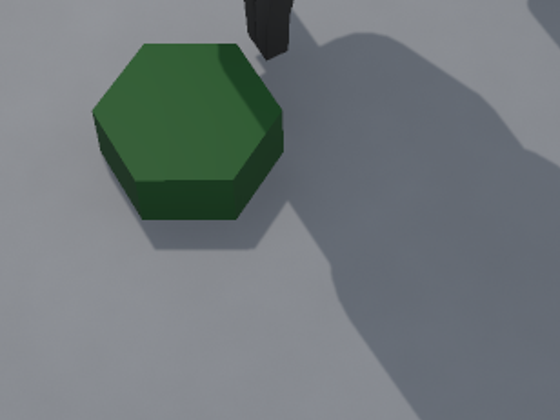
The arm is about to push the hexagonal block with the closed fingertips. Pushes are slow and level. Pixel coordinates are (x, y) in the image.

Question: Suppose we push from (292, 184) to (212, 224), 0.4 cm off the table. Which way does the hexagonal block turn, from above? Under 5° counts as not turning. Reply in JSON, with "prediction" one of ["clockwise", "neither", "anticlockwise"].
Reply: {"prediction": "clockwise"}
